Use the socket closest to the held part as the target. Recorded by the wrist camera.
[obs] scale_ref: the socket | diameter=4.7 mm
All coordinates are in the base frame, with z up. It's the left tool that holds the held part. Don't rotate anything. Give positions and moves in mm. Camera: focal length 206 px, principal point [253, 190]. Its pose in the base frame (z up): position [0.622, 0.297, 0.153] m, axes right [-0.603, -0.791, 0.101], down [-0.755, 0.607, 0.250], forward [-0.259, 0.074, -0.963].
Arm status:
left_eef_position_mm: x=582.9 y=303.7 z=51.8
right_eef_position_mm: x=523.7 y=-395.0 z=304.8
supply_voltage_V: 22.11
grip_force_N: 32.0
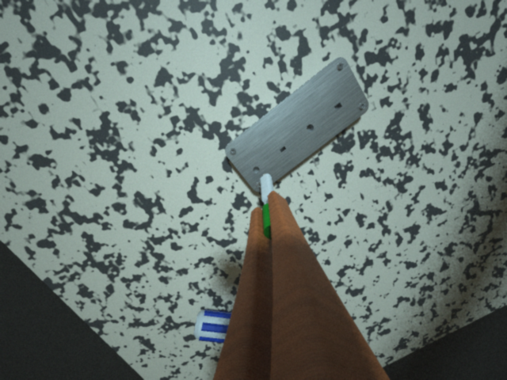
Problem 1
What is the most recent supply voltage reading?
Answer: 22.11 V
